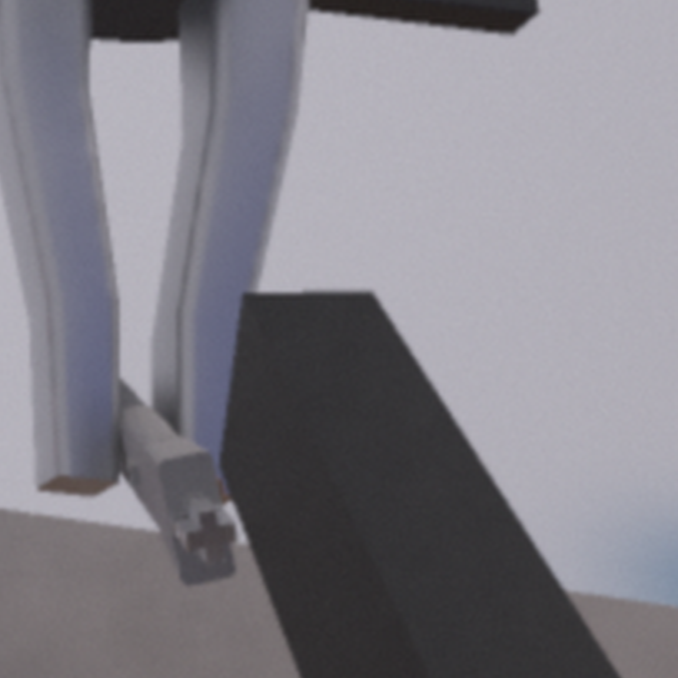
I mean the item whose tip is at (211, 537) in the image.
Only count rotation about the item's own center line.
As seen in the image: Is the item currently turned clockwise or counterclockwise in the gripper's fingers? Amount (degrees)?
Counterclockwise, 18 deg
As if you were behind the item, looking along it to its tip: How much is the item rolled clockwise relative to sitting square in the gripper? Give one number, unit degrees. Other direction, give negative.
+18
